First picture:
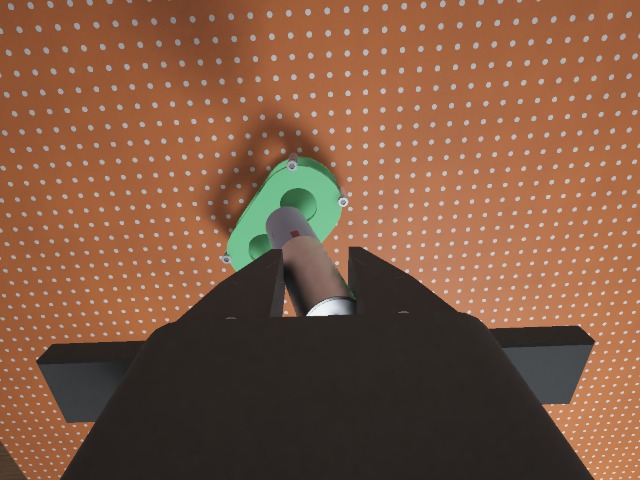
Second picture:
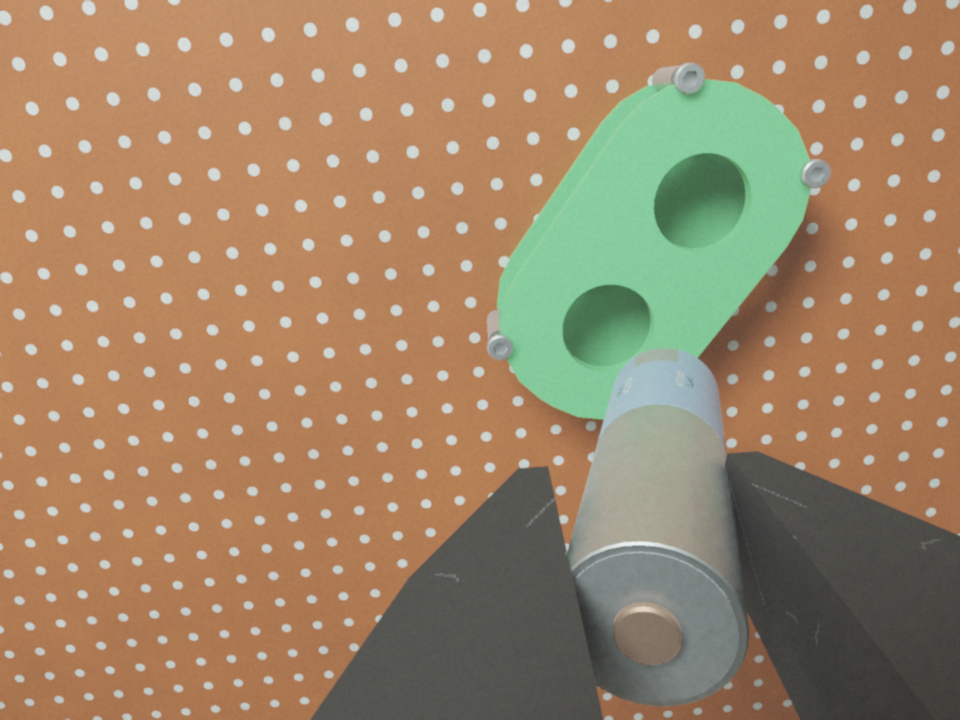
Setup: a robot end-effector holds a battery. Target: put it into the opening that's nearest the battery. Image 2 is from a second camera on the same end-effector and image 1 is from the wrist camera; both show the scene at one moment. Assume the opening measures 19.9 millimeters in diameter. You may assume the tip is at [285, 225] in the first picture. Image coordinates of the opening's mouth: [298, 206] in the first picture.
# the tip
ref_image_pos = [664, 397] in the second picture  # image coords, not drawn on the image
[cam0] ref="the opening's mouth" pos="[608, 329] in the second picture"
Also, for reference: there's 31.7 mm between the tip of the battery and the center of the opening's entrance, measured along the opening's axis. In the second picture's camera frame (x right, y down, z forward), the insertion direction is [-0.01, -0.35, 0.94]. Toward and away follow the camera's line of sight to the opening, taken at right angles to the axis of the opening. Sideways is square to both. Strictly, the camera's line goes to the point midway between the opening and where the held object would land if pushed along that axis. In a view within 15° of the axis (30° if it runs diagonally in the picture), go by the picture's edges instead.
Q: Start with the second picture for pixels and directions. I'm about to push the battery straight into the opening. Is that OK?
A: Not yet. Swing the battery's rear end 12° right and 11° farther from the camera, pivoting on its tip. Shift the battery 2.7 mm left and 4.5 mm closer to the camera. Then guide it straight in.
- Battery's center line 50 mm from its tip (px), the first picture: [318, 291]
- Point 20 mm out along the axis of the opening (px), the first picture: [297, 220]
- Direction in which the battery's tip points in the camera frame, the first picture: [-0.29, -0.47, 0.84]
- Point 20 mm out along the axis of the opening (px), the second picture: [626, 361]
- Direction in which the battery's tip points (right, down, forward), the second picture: [0.26, -0.29, 0.92]
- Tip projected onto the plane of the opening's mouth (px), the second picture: [628, 339]
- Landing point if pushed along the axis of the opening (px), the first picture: [289, 201]

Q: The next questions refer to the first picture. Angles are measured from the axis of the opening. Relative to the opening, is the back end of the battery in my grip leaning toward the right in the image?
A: Yes

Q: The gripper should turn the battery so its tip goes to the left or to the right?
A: So the tip goes to the right.
